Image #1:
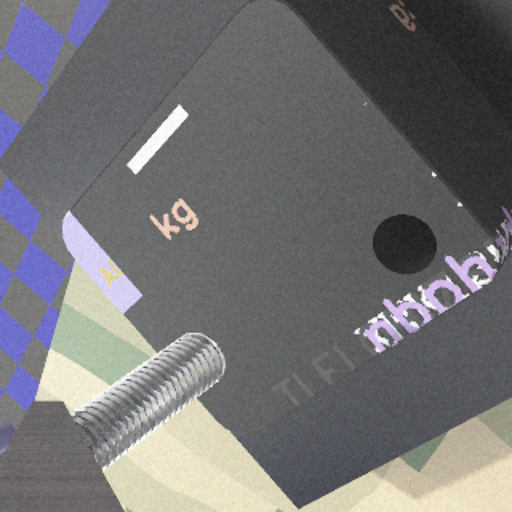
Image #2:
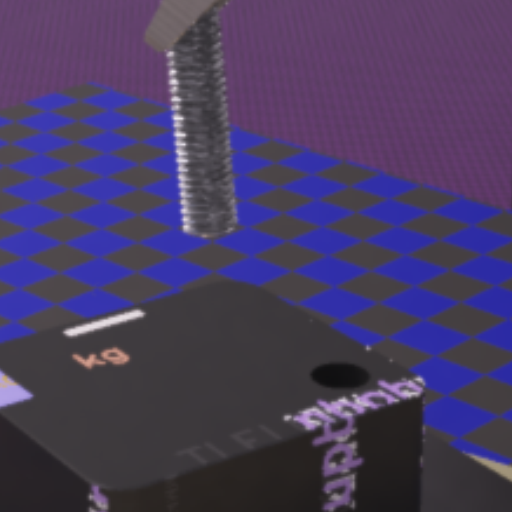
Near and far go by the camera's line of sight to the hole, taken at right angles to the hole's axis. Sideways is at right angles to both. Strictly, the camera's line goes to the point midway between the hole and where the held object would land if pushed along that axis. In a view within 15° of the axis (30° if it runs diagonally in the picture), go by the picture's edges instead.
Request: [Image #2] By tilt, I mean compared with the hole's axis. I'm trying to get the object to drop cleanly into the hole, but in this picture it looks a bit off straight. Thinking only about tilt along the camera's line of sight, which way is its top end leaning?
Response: Away from the camera
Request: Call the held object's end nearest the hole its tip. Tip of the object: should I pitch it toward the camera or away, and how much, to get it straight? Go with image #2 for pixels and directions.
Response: Away, 2.9°
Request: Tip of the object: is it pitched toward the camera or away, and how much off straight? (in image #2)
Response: Toward, 2.9°
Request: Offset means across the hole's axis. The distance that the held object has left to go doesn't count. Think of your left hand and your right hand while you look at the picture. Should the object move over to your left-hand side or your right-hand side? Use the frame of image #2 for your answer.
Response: It should move over to the right-hand side.
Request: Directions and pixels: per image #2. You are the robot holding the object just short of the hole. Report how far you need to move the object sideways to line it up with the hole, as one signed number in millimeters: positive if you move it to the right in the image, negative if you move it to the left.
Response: +23.6 mm
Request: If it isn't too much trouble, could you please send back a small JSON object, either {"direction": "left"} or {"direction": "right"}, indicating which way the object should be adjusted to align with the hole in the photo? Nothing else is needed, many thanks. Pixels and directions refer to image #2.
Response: {"direction": "right"}
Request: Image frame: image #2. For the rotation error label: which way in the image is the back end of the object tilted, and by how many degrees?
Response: Left, 4.7°
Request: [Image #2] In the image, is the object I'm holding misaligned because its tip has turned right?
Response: Yes
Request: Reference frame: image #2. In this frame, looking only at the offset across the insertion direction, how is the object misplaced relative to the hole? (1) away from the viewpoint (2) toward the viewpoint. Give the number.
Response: 2
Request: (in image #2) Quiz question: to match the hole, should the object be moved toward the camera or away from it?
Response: Away from it
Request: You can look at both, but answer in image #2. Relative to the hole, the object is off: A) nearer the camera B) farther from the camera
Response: A
